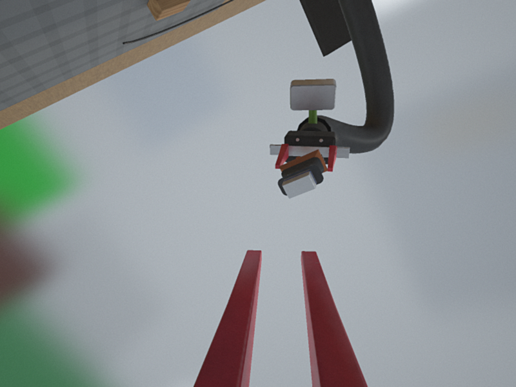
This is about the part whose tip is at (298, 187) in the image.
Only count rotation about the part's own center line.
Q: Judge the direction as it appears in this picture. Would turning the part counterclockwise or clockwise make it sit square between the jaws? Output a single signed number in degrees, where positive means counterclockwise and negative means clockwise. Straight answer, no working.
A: -27

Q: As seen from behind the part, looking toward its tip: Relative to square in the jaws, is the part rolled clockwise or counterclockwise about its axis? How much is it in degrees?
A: 27° clockwise

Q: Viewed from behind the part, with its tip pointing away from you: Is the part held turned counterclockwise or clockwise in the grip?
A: Clockwise

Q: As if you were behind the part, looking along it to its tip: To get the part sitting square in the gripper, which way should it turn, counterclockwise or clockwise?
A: Counterclockwise
